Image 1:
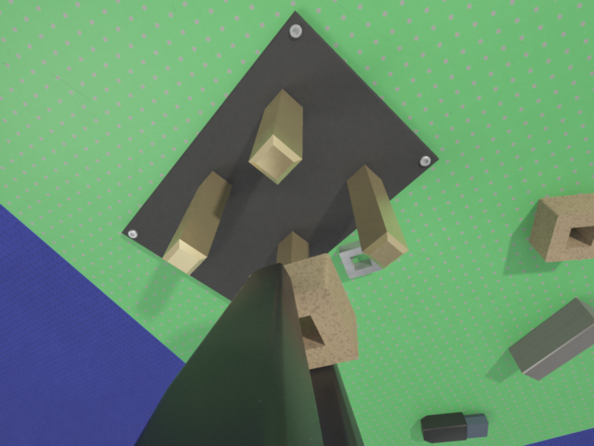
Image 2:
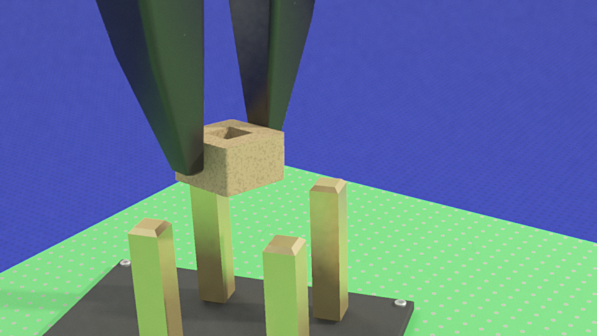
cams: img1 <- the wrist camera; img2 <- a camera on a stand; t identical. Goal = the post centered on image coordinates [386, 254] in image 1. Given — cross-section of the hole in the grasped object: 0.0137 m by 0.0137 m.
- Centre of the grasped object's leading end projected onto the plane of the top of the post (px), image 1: (303, 271)
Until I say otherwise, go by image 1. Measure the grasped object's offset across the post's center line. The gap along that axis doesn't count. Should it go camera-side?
Yes.
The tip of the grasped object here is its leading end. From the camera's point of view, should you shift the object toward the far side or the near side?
The near side
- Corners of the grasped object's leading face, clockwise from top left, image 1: (247, 275), (328, 251), (357, 318), (281, 336)
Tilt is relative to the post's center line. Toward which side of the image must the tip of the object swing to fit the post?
Left
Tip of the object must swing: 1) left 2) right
1
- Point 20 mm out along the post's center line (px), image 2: (281, 192)
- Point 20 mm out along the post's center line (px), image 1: (397, 289)
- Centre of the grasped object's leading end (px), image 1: (303, 297)
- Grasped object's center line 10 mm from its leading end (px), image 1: (300, 316)
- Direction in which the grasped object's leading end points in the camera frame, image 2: [0.00, 0.95, 0.30]
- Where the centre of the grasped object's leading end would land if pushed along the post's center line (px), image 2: (232, 212)
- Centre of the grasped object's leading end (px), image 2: (230, 179)
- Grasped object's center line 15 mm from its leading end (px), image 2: (229, 143)
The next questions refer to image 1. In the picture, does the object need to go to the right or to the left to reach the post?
It needs to go to the right.
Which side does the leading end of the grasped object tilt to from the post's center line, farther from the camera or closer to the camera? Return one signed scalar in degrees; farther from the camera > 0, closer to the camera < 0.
5
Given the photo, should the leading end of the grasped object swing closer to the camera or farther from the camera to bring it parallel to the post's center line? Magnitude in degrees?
Closer, 5°
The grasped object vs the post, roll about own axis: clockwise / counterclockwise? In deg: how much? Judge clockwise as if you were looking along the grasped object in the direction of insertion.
Clockwise, 25°
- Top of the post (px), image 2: (284, 241)
